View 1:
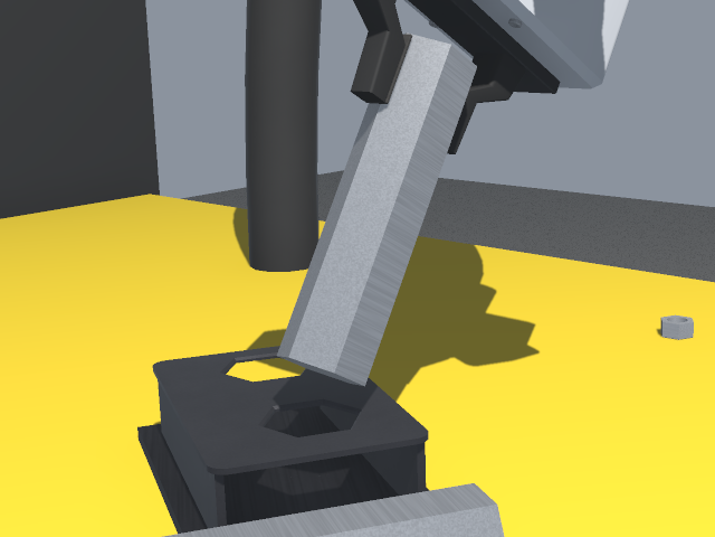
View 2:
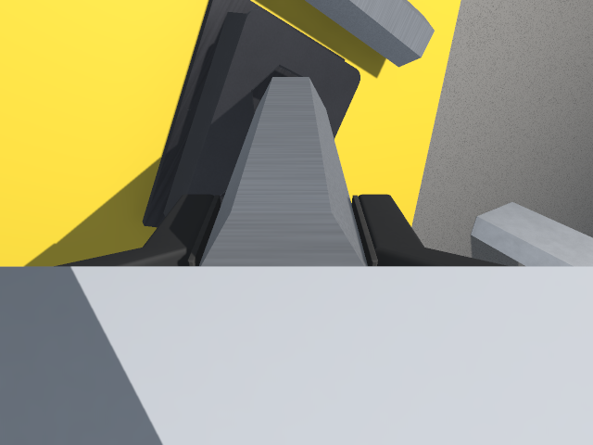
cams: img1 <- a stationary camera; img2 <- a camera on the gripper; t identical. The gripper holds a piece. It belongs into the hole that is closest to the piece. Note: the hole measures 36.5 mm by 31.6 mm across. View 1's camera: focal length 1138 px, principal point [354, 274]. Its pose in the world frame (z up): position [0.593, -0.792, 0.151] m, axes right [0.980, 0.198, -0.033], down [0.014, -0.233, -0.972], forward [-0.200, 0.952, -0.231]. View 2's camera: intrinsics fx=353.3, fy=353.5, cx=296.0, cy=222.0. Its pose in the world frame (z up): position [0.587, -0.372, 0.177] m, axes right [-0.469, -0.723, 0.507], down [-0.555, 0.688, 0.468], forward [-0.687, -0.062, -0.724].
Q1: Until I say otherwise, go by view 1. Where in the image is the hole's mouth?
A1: [311, 417]
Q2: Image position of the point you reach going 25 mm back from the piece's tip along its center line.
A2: [344, 304]
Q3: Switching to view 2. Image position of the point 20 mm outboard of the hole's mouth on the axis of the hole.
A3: [301, 113]
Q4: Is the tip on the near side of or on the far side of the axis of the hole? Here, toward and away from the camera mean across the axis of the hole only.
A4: Near side
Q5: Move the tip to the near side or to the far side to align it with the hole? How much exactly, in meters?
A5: 0.0043 m to the far side
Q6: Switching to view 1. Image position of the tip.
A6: [320, 370]
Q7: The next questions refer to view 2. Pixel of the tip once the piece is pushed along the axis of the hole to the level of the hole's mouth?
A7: [275, 101]
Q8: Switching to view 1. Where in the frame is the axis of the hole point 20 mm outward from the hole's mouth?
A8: [308, 363]
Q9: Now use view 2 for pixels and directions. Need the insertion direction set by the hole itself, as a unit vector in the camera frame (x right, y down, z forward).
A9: [-0.51, -0.47, 0.72]
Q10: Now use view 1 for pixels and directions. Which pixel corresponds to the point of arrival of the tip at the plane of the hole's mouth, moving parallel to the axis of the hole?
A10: [322, 415]
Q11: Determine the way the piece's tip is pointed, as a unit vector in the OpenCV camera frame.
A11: [-0.33, 0.93, -0.14]
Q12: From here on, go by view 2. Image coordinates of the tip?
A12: [291, 109]
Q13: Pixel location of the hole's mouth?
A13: [282, 103]
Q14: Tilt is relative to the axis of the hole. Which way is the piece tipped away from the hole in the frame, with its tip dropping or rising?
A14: rising
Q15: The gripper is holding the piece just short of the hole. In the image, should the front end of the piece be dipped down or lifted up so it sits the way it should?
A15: down
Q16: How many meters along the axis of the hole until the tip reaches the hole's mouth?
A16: 0.0166 m
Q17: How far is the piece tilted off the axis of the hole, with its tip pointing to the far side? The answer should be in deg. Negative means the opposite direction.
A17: 28
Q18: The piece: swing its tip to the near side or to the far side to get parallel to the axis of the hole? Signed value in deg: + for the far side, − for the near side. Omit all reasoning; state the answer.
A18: -28
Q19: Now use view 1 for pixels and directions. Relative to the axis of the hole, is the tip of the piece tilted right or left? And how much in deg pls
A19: 22° left
